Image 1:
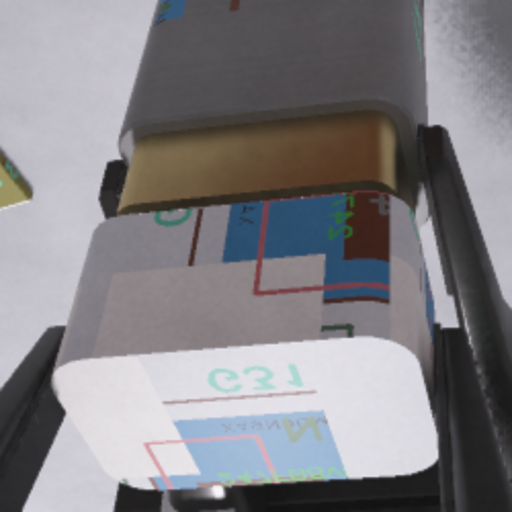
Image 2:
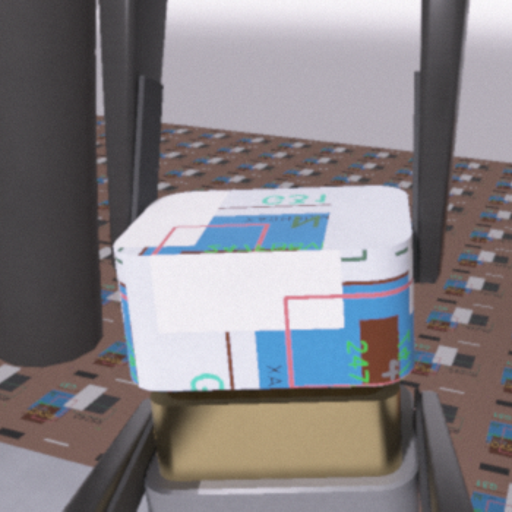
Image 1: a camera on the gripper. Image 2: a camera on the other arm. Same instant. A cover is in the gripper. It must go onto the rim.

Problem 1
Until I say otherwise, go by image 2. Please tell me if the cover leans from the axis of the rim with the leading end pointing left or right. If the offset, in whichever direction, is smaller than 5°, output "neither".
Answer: neither
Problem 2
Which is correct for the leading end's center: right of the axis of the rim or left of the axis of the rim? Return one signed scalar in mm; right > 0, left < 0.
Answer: 0.0
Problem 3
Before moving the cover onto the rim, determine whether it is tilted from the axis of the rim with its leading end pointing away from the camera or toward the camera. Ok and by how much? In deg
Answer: 0°
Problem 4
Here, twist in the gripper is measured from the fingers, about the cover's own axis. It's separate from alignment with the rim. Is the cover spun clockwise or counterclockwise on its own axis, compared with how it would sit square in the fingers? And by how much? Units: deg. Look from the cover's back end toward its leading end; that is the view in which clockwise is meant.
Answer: Counterclockwise, 8°
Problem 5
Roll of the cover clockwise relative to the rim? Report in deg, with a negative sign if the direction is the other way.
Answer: 0
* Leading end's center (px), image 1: (267, 275)
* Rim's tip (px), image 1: (269, 253)
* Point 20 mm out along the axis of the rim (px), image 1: (257, 363)
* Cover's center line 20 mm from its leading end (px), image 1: (254, 389)
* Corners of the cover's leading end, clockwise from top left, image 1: (78, 218), (408, 184), (439, 327), (148, 351)
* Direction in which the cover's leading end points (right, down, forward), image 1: [0.03, -0.63, 0.78]
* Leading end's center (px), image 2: (281, 339)
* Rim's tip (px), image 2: (282, 359)
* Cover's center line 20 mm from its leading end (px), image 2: (273, 240)
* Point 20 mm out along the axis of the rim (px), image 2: (275, 263)
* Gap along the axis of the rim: 4.4 mm
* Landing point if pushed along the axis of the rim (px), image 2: (282, 359)
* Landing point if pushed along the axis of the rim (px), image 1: (269, 253)
